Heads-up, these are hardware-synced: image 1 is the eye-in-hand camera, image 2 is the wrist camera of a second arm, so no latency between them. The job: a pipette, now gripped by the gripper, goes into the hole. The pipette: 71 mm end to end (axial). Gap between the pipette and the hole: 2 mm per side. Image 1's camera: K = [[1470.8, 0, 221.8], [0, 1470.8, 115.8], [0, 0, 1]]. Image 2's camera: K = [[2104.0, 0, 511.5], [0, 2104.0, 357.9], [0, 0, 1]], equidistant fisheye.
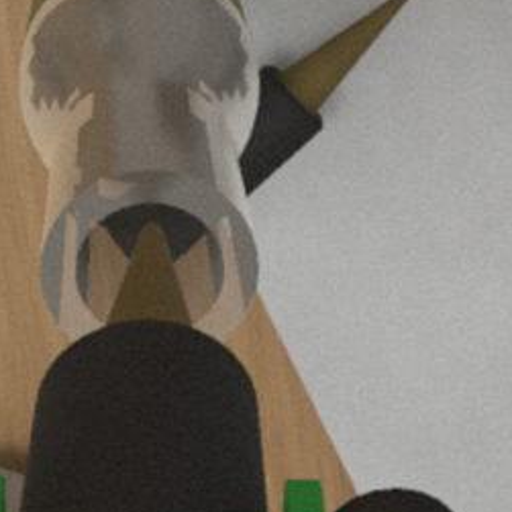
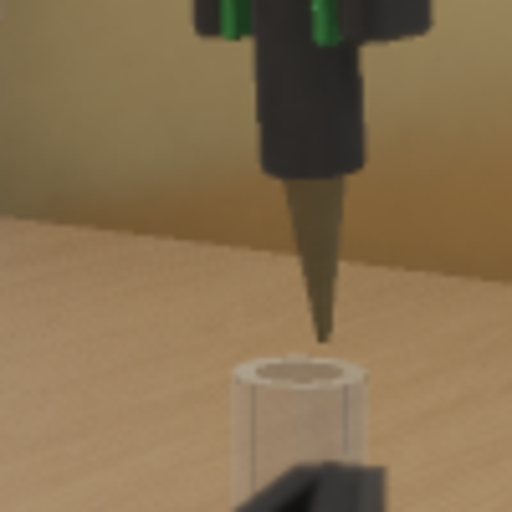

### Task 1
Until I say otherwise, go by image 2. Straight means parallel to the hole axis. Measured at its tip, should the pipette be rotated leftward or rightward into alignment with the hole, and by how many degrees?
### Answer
Leftward, 4°

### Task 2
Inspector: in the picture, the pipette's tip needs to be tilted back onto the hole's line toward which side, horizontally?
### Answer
Left
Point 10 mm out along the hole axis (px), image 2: [301, 308]

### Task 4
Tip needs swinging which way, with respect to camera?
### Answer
Toward the camera.

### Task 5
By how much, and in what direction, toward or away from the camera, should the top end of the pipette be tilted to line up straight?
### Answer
2° away from the camera
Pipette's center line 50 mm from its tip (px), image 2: [305, 23]
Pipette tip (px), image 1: [152, 233]
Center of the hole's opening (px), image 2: [300, 372]
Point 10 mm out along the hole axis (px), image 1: [152, 320]
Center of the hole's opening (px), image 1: [150, 271]
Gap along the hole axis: 3.8 mm
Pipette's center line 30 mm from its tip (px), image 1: [146, 430]
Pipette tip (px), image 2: [324, 342]
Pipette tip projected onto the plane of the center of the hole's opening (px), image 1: [151, 216]
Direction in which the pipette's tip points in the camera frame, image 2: [0.04, 0.96, 0.27]
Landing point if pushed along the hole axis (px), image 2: [323, 365]

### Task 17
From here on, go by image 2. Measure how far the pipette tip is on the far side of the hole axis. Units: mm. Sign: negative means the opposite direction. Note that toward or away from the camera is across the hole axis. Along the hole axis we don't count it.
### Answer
4.4

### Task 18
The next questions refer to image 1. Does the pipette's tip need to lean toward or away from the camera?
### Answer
It needs to lean away from the camera.

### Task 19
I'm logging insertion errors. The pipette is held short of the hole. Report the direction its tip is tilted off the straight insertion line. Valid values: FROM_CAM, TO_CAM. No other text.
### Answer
TO_CAM
